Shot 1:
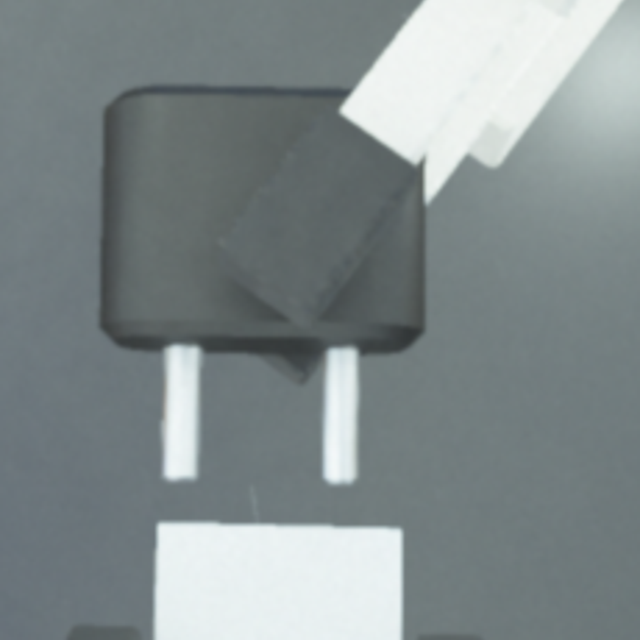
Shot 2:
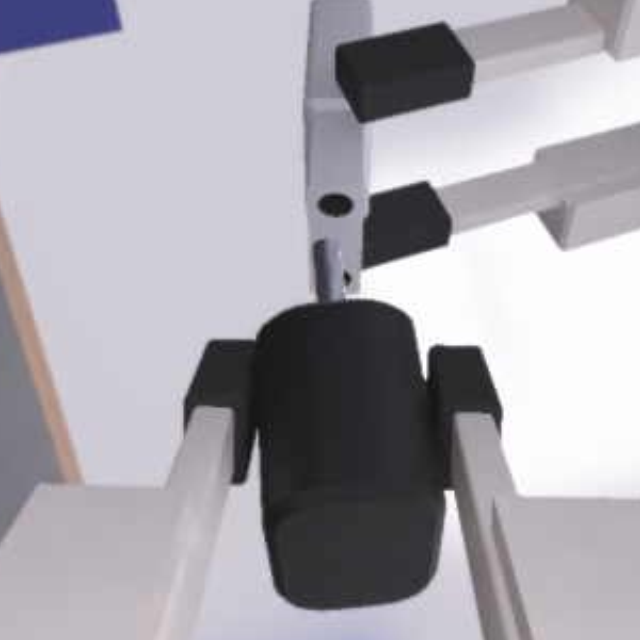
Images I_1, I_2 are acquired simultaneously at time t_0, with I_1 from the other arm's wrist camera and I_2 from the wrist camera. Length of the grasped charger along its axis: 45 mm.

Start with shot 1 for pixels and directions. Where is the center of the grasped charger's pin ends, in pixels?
(260, 481)
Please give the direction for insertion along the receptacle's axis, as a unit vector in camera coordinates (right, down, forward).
[-0.02, 0.99, -0.16]
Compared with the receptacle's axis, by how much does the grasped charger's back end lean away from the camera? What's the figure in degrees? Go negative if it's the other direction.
-7
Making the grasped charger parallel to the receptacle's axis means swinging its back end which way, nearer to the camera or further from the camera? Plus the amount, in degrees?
7 degrees further
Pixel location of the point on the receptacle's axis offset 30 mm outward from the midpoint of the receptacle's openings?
(285, 283)
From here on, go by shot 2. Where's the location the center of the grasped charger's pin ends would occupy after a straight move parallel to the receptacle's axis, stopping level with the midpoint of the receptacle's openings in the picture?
(328, 253)
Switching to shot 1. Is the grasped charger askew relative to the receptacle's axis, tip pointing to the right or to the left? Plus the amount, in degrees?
1 degree right
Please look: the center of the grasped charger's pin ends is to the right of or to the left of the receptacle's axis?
left
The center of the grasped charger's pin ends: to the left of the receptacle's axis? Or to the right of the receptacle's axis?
left
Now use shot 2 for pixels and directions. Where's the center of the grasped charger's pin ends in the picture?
(327, 281)
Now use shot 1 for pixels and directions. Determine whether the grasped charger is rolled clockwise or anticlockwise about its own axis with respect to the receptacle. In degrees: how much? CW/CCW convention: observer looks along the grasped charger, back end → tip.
2 degrees anticlockwise
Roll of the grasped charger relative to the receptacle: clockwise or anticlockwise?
anticlockwise
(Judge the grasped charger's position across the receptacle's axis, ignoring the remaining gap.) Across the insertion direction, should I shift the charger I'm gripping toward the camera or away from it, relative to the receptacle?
I should shift it toward the camera.
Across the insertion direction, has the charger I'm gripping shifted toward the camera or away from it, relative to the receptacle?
It has shifted away from the camera.
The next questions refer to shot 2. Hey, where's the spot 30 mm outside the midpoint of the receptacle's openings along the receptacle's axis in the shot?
(330, 407)
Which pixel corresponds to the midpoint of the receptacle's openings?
(335, 243)
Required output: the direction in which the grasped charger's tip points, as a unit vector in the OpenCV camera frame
[-0.09, -0.72, 0.69]
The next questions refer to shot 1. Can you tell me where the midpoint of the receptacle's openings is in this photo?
(279, 529)
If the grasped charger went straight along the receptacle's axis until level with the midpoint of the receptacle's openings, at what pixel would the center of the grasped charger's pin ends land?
(258, 529)
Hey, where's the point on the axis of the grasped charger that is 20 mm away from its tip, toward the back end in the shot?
(262, 315)
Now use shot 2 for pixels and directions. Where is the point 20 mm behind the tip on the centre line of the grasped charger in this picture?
(338, 390)
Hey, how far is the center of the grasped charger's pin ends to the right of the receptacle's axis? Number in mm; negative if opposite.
-1.1
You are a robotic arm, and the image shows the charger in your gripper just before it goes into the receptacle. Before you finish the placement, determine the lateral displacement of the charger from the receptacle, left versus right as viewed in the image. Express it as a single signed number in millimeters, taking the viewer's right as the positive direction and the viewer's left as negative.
-1.1 mm
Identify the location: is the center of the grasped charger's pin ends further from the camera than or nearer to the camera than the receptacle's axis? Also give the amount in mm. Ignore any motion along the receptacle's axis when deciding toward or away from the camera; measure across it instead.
2.5 mm further
